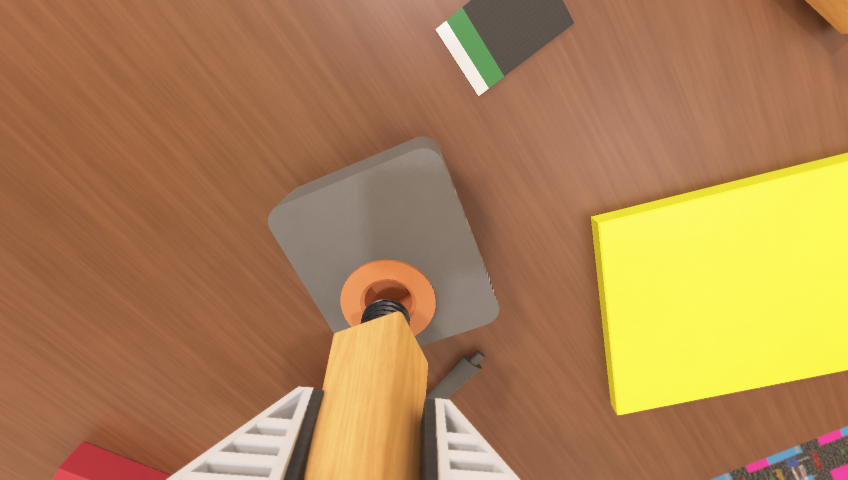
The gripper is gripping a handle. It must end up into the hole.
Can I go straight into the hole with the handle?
Yes. It's lined up and straight, so slide it straight in.
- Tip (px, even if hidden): (386, 317)
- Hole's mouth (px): (388, 303)
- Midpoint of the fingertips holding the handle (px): (373, 410)
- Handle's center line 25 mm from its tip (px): (378, 371)
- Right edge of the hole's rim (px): (412, 306)
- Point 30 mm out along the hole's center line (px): (379, 363)

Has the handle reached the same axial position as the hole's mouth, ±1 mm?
No
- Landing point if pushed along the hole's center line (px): (388, 304)
